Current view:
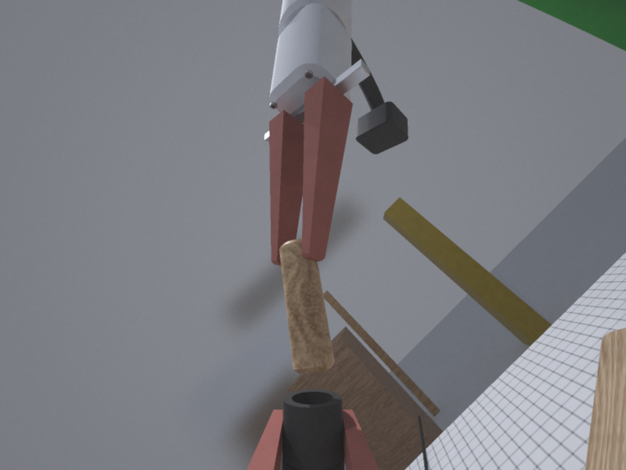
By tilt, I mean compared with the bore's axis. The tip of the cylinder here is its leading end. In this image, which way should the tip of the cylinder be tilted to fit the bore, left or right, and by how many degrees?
Left, 8 degrees
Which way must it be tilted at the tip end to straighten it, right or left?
left
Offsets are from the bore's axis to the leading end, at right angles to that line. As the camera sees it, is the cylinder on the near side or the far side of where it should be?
the near side
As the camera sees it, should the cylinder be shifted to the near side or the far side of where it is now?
the far side
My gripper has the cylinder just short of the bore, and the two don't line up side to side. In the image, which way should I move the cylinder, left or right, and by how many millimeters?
Left, 1 mm
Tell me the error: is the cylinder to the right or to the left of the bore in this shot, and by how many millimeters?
To the right, 1 millimeter
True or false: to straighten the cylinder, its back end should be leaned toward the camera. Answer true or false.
true
